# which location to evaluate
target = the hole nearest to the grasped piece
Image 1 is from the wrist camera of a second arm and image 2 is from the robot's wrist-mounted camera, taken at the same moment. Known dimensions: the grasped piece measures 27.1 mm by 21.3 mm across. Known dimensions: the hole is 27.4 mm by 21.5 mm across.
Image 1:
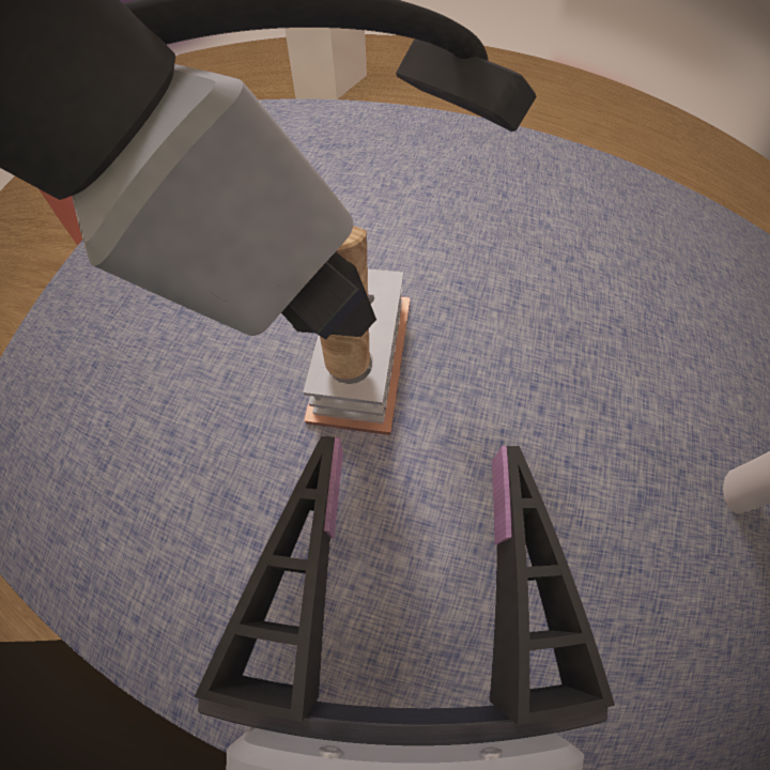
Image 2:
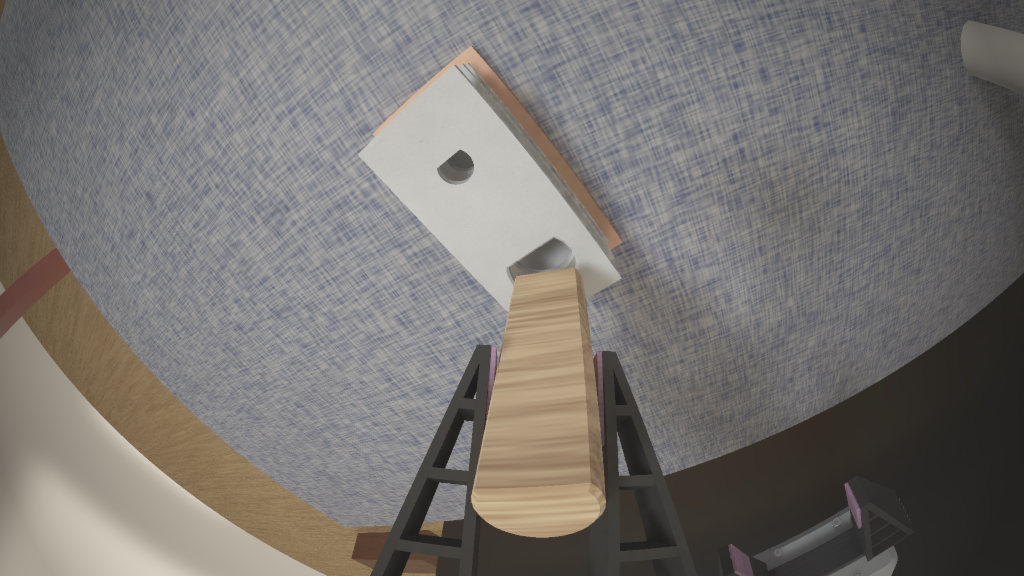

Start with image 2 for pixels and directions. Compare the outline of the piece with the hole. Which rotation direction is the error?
Clockwise
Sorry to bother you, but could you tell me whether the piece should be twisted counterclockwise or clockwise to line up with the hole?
Counterclockwise
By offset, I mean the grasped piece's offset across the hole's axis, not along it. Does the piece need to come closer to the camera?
Yes.
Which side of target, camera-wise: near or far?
Far.
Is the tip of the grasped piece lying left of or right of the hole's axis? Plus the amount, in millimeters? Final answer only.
right, 2.1 mm
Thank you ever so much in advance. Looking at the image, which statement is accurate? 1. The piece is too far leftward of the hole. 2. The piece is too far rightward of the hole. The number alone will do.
2
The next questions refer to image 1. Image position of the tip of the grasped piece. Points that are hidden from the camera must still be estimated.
[347, 361]
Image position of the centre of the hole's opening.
[350, 363]
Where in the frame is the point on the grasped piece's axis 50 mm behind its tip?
[341, 301]
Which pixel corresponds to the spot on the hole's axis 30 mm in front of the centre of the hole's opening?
[345, 336]
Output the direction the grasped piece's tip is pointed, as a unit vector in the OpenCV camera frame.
[-0.01, 0.54, 0.84]
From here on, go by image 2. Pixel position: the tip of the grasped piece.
[548, 288]
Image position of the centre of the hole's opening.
[542, 267]
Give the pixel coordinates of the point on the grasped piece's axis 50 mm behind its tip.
[545, 373]
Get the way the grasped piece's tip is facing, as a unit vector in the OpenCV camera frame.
[0.10, -0.48, 0.87]
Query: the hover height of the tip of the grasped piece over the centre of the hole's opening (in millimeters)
9.7 mm
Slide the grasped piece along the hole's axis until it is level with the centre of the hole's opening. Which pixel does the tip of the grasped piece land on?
[548, 275]
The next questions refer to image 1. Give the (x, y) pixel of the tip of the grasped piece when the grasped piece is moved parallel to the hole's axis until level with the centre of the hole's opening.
[348, 369]
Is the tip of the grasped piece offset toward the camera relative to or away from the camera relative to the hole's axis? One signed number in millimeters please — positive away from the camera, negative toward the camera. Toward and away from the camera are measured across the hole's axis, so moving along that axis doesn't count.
-3.8
